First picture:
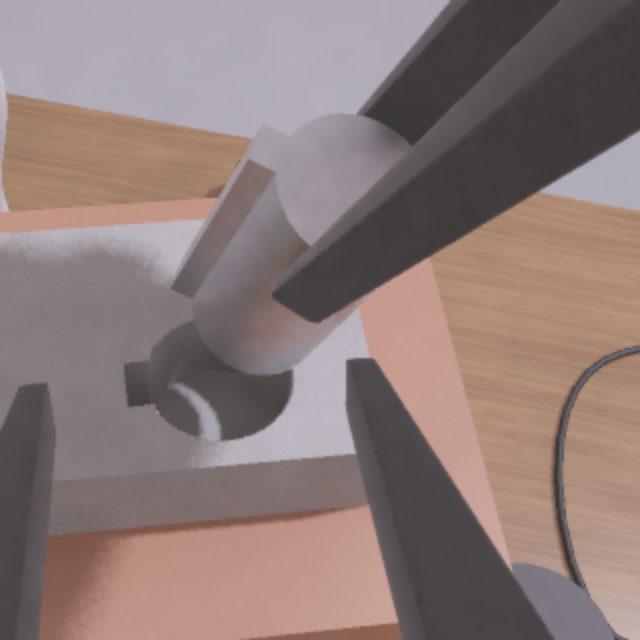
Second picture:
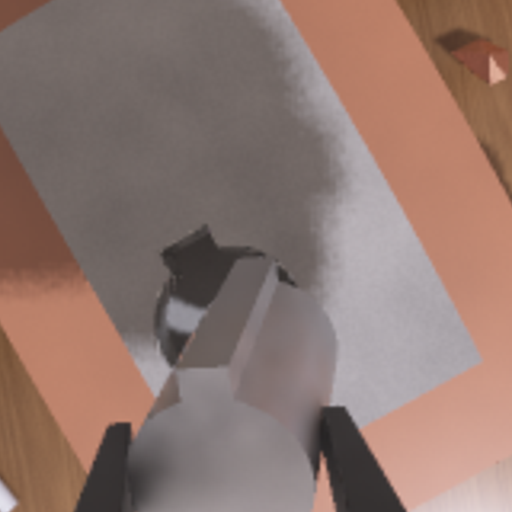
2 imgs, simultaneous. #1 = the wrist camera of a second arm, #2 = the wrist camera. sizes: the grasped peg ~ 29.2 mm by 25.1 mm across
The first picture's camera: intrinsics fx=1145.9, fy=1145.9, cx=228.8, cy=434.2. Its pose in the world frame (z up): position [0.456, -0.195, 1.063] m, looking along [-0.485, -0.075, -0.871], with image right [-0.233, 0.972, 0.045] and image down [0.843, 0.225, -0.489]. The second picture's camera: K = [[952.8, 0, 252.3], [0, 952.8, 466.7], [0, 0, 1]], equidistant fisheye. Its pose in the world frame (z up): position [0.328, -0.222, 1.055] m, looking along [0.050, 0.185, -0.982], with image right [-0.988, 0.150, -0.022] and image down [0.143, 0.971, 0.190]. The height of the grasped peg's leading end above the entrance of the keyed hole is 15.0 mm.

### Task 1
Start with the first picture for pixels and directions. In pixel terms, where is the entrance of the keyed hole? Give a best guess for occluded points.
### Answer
(219, 375)
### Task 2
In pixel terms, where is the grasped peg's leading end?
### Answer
(257, 311)
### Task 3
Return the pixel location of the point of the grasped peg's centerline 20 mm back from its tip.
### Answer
(292, 268)
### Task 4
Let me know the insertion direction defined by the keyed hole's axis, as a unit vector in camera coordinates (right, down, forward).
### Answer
[-0.05, 0.49, 0.87]
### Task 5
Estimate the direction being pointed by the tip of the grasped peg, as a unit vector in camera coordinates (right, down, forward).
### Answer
[-0.28, 0.26, 0.92]
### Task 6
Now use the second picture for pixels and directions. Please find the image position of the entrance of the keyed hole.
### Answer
(229, 321)
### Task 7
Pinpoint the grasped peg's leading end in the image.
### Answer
(266, 348)
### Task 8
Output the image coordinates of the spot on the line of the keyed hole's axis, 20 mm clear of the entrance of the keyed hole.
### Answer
(224, 326)
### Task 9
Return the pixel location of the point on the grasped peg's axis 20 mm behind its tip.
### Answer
(250, 394)
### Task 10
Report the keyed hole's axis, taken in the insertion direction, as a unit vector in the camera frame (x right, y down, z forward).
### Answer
[0.02, -0.19, 0.98]
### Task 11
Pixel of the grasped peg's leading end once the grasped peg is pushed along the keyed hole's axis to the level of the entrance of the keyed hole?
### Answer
(266, 343)
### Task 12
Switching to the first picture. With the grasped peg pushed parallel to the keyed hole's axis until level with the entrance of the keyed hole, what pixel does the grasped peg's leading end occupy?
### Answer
(252, 355)
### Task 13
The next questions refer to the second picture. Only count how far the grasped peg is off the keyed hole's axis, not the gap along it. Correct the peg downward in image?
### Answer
No
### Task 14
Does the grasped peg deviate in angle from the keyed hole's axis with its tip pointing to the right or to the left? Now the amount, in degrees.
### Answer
7° right
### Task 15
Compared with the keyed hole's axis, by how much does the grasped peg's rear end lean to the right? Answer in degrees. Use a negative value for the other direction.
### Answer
-7
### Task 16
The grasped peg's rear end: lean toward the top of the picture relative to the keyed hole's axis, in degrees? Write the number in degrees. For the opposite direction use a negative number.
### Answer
-18
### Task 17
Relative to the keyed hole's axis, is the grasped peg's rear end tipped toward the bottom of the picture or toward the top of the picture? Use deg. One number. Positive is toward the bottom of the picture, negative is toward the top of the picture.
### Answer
18
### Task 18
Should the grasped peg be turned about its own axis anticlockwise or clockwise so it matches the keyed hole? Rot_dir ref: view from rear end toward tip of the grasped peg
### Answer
Anticlockwise
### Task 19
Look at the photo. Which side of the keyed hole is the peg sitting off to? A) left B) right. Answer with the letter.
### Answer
B
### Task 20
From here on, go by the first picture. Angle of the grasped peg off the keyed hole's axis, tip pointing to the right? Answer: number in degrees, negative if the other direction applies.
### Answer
-15
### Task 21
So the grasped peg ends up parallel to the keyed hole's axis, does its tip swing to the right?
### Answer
Yes
